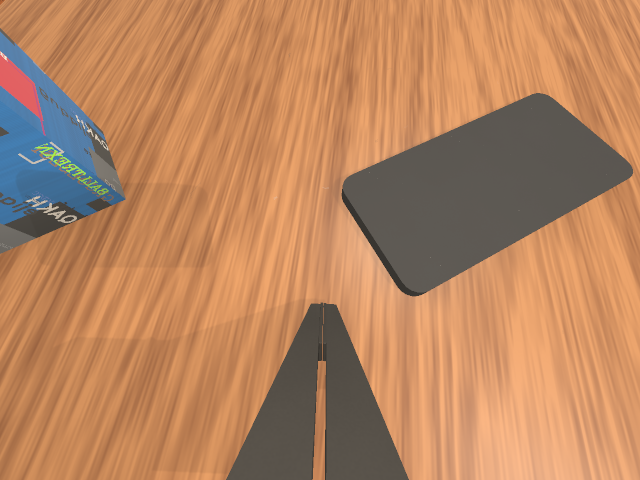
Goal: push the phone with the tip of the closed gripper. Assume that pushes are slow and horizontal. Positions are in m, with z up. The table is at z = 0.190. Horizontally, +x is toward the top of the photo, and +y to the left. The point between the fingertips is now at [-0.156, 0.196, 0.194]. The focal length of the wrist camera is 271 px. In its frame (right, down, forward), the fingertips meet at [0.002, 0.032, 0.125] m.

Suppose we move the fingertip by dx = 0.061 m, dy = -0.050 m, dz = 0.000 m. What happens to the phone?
It slides, and turns clockwise by about 10° (seen from above).

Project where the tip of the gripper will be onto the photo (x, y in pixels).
[415, 195]

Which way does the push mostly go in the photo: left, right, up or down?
up

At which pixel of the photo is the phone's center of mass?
[484, 181]

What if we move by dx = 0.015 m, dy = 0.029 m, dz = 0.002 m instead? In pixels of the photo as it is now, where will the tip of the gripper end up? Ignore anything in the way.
[263, 276]

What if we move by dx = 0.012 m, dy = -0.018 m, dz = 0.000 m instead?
[361, 284]

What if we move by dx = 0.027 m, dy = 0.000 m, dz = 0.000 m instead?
[323, 254]

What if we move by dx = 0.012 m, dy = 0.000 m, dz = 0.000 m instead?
[322, 284]
